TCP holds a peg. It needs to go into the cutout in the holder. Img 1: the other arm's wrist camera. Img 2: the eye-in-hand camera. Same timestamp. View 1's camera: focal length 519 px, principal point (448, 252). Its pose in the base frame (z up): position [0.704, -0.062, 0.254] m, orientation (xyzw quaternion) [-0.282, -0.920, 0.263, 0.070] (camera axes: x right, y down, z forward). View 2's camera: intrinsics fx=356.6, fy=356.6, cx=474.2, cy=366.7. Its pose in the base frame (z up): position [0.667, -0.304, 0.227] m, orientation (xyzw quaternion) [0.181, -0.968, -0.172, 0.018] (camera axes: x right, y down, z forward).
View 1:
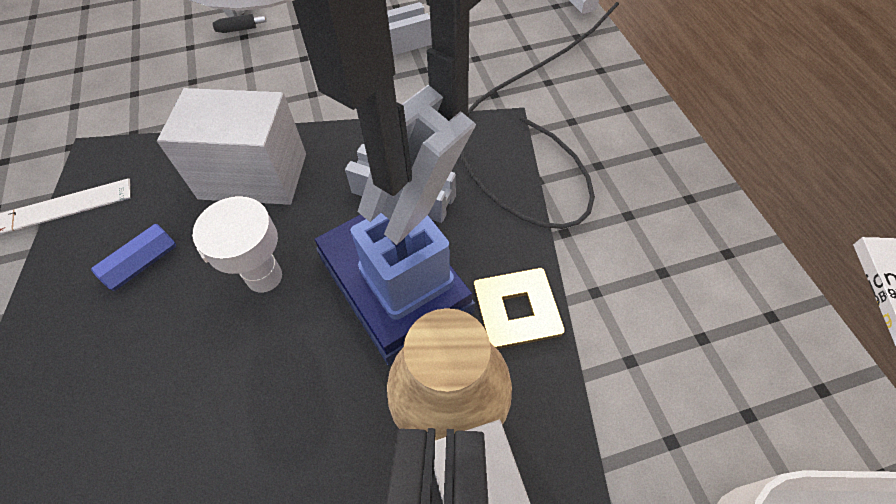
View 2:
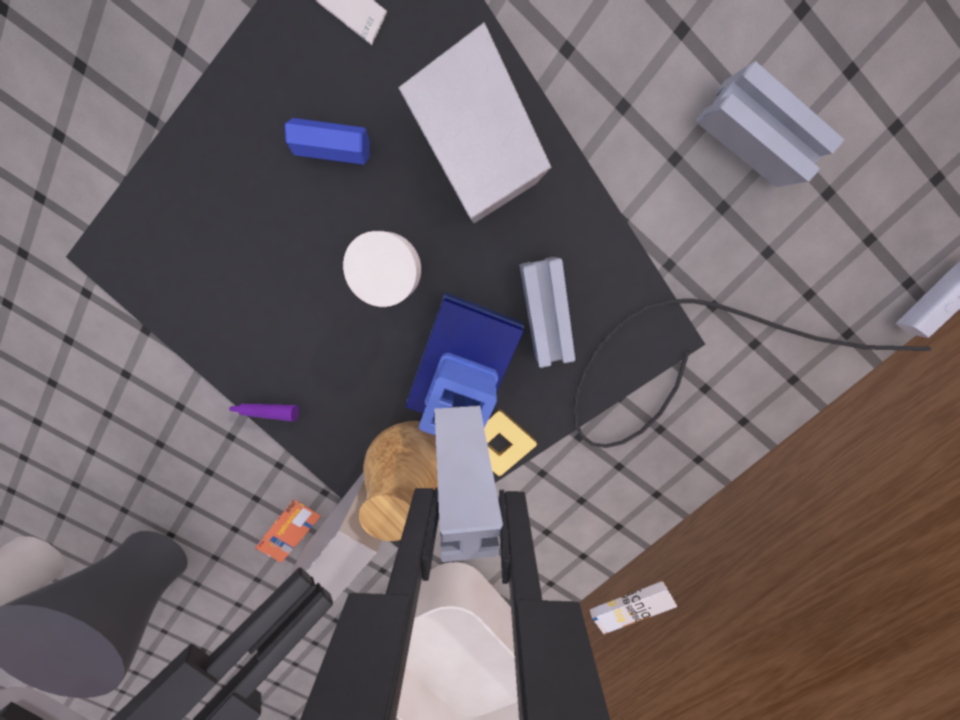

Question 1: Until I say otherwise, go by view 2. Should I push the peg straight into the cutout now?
Not yet. Swing the peg's back end 10.9 deg left and 15.9 deg toward the camera, pivoting on its tip. Roll it 19.7 deg clockwise, as seen from its back end. Shift the peg 1 mm left and 3 mm away from the camera. Then guide it straight in.
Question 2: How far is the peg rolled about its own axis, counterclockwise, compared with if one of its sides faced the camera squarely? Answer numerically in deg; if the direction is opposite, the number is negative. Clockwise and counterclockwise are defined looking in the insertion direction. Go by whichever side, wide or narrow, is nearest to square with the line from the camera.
-4.8
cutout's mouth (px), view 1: (399, 236)
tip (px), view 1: (393, 214)
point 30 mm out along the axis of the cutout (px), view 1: (393, 201)
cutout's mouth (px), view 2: (457, 413)
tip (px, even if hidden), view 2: (457, 422)
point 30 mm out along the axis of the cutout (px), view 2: (453, 439)
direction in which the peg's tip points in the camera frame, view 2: [-0.12, -0.60, 0.79]
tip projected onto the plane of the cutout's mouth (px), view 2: (459, 409)
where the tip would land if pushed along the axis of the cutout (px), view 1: (396, 232)
